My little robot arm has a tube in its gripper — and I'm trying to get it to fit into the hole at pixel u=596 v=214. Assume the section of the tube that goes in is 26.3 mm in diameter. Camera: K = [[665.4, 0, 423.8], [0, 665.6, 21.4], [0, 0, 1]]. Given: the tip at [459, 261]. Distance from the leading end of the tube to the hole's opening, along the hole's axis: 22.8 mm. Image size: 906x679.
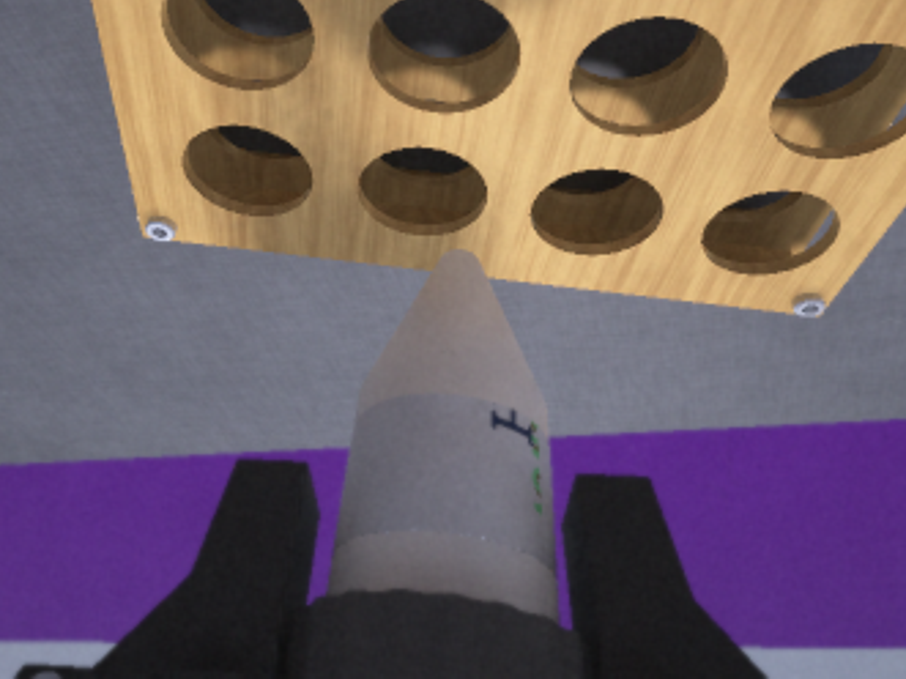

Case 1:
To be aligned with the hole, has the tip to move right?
Yes
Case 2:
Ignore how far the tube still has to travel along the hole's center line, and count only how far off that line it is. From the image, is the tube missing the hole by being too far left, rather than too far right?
Yes
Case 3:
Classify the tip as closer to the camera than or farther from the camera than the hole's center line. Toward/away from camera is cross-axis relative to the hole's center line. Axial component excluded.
Closer
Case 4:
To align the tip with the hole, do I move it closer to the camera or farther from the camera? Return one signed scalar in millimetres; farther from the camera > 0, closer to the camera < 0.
17.7
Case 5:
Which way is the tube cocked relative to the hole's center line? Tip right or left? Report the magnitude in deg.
Right, 2°
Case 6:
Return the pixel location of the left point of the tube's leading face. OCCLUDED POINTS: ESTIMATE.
[440, 261]
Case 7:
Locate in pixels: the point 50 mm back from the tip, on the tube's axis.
[438, 660]
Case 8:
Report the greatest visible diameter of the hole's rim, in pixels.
133 px
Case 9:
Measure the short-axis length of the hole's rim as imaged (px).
86 px
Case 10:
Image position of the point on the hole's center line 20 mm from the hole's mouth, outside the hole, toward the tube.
[612, 302]
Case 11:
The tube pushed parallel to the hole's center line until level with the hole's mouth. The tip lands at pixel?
[461, 162]
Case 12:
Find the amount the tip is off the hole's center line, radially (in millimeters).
31.3 mm
